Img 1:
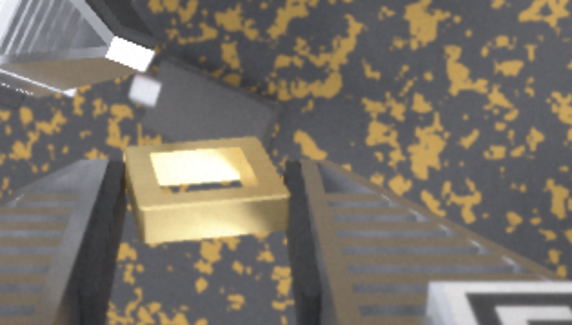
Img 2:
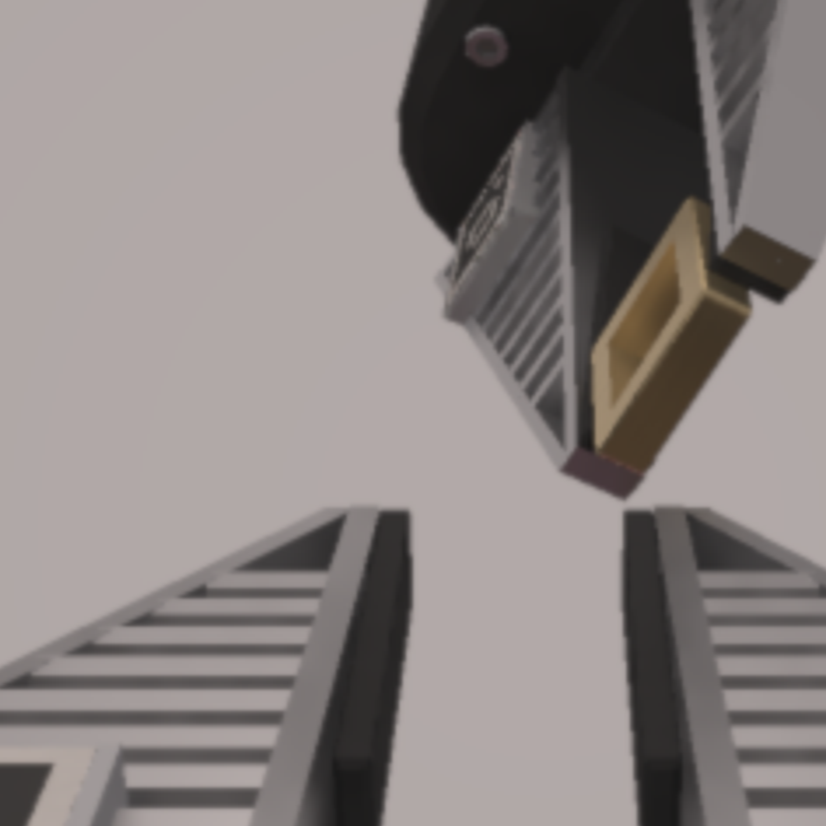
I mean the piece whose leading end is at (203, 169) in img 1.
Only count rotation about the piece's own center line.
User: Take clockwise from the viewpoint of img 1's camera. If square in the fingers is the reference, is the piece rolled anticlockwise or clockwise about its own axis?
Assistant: Anticlockwise
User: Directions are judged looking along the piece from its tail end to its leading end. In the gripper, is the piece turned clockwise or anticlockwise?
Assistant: Clockwise
